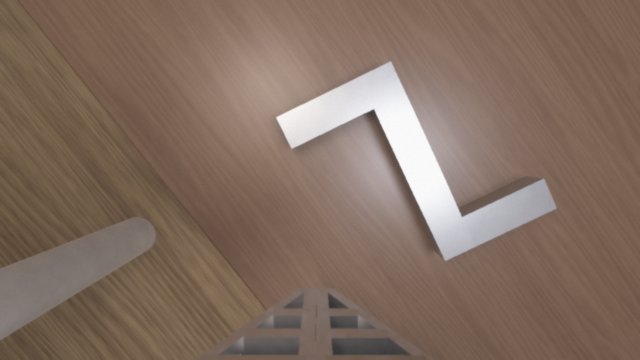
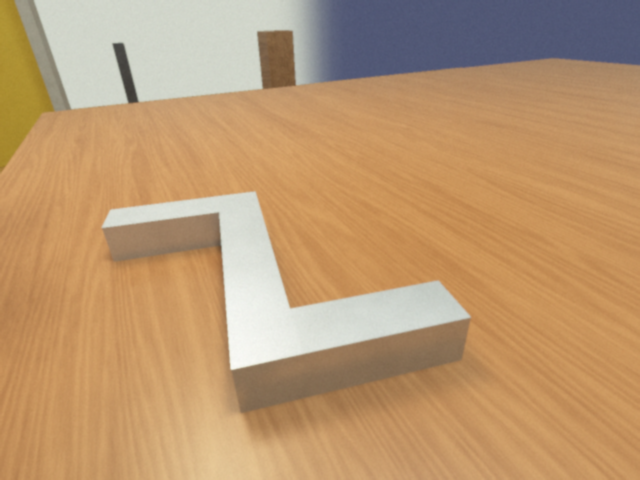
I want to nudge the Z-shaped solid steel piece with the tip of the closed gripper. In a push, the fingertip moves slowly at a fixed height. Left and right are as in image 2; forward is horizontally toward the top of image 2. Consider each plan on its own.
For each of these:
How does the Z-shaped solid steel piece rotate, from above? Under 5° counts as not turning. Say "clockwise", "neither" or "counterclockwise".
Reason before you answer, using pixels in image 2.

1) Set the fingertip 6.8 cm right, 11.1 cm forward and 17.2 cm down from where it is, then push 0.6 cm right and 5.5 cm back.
Center of mass: (250, 269)
Path: (257, 191) to (253, 228)
Looking along the push, its line passes 0.1 cm left of the center of mass.
That leaves almost no lever to turn it.
Answer: neither

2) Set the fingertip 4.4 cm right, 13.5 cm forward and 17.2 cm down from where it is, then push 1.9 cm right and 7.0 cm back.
Center of mass: (250, 269)
Path: (229, 180) to (237, 223)
Looking along the push, its line passes 0.2 cm right of the center of mass.
That leaves almost no lever to turn it.
Answer: neither
